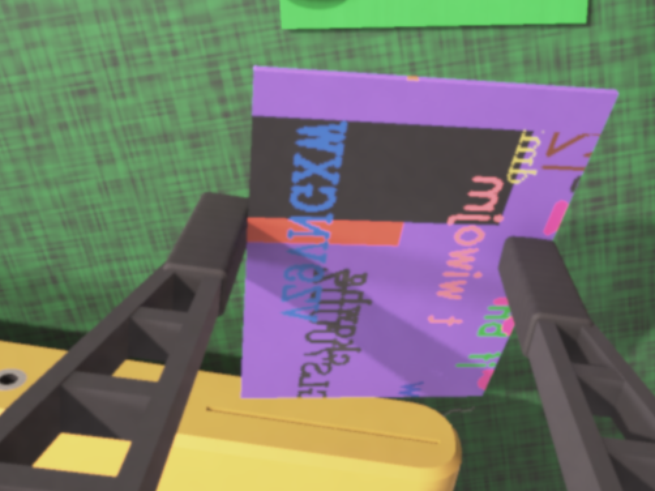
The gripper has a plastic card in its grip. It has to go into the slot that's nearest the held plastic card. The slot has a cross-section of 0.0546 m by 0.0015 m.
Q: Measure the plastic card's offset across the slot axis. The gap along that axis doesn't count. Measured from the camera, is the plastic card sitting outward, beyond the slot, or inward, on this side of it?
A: Inward
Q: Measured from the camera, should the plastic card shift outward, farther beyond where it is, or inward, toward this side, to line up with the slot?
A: Outward
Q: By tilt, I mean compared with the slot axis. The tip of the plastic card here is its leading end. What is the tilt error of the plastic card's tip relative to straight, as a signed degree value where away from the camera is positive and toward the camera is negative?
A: +21°
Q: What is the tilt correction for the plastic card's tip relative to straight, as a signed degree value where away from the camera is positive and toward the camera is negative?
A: -21°
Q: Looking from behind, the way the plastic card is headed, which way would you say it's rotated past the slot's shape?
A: Counterclockwise.
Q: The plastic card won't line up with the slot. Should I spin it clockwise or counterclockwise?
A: Spin it 8° clockwise.
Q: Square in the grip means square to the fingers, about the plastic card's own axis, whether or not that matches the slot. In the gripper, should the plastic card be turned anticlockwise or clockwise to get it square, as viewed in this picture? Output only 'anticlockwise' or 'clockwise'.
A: clockwise
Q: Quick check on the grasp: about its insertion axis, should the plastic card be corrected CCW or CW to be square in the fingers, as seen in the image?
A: CW
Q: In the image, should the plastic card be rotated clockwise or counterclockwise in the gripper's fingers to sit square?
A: clockwise
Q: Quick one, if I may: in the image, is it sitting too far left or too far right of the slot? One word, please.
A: right
